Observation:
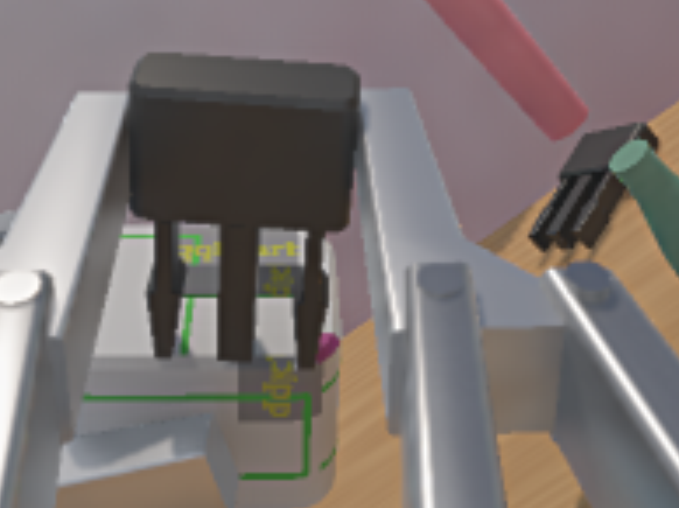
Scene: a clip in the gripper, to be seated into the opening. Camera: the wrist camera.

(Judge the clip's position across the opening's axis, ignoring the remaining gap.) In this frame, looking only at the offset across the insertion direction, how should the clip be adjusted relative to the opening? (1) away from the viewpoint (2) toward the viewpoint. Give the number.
1
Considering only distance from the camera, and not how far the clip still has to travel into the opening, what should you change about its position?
Move it farther from the camera
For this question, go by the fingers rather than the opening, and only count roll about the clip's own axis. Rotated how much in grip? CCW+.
-4°
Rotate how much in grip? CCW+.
+4°
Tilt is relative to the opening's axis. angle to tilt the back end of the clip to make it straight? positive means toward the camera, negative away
-6°
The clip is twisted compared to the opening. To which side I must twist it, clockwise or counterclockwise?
Counterclockwise
